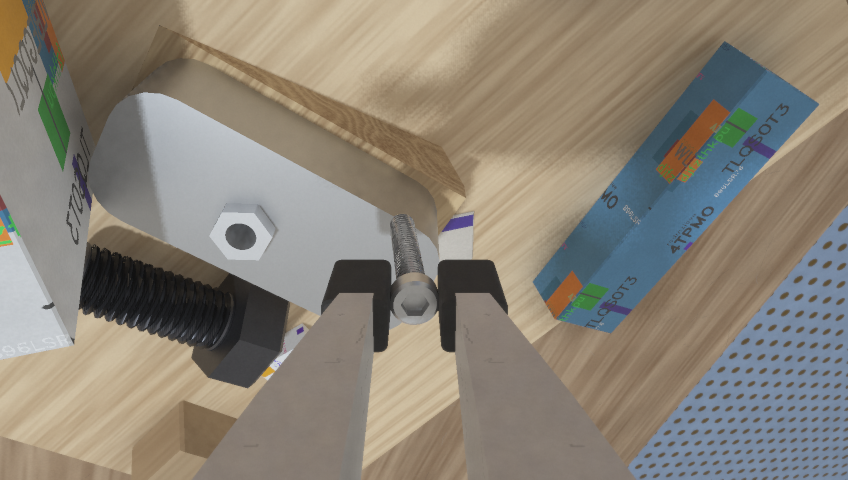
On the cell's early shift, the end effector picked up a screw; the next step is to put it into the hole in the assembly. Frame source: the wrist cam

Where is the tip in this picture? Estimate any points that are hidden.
(402, 224)
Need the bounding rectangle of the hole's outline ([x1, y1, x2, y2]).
[225, 223, 256, 249]
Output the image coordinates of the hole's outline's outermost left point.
(225, 233)
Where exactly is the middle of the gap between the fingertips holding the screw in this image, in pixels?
(414, 282)
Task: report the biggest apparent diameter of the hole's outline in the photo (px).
32 px
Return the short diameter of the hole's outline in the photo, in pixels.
26 px
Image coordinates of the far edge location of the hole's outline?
(238, 249)
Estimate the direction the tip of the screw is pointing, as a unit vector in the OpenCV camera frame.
[-0.08, -0.40, 0.91]
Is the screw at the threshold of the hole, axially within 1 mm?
yes
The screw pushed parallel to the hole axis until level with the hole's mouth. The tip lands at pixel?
(402, 223)
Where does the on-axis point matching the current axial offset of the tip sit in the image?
(240, 237)
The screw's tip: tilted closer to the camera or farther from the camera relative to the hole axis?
farther
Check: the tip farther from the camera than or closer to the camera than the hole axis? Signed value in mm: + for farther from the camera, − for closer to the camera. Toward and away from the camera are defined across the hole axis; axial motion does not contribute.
-13.8
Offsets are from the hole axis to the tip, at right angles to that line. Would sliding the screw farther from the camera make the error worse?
No
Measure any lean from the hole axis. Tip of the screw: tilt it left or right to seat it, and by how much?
Right by 2.6°
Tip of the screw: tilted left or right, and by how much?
Left by 2.6°
